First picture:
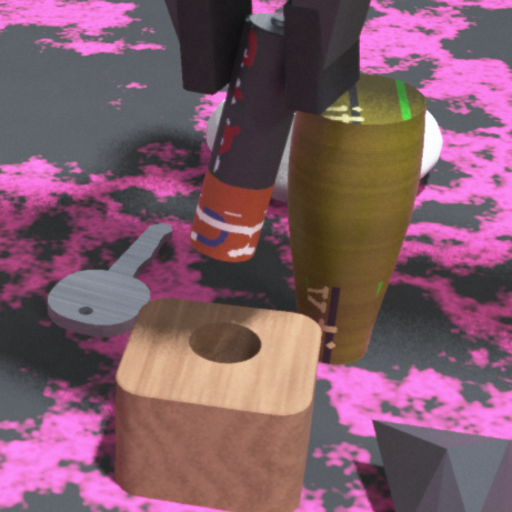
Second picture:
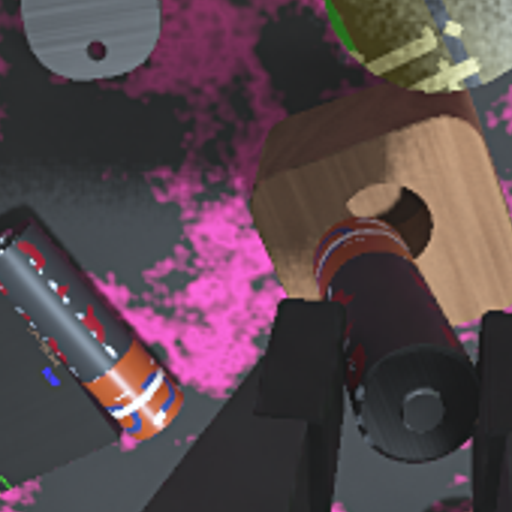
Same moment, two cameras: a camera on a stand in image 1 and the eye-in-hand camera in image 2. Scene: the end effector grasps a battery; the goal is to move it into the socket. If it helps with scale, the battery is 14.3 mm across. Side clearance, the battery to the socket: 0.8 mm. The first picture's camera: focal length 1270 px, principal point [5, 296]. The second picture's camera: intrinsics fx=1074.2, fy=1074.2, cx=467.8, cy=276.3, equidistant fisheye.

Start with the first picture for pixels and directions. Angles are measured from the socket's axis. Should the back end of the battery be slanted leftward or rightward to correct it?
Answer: It should be slanted leftward.
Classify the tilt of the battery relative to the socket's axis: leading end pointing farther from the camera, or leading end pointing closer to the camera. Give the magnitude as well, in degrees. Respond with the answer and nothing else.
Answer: Closer, 4°
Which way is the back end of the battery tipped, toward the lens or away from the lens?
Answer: Away from the lens
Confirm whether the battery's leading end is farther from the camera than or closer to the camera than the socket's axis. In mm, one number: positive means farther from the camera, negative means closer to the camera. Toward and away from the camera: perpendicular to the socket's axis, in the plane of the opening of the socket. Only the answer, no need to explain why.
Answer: +6
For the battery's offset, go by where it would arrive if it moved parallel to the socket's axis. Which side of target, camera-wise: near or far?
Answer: Far.
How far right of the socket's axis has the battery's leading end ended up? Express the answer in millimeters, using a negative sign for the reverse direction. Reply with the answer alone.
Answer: -2
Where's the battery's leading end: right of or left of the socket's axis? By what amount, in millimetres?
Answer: Left, 2 mm
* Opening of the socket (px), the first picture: [225, 342]
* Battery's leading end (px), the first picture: [221, 246]
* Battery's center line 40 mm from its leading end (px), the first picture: [269, 72]
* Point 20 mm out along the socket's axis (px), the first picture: [230, 265]
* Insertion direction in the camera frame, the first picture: [0.04, 0.84, 0.54]
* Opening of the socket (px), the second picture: [386, 226]
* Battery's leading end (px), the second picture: [360, 261]
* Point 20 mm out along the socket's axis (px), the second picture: [388, 281]
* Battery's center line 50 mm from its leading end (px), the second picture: [421, 406]
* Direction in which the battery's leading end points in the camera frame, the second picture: [-0.22, -0.32, 0.92]
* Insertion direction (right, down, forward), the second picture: [-0.09, -0.46, 0.88]
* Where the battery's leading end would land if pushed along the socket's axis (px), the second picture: [360, 204]
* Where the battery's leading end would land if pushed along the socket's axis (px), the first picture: [216, 327]
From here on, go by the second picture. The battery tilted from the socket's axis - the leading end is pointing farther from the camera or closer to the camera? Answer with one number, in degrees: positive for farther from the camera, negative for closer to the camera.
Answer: +8
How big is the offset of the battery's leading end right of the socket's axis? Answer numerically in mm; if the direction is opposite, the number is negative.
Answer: -4
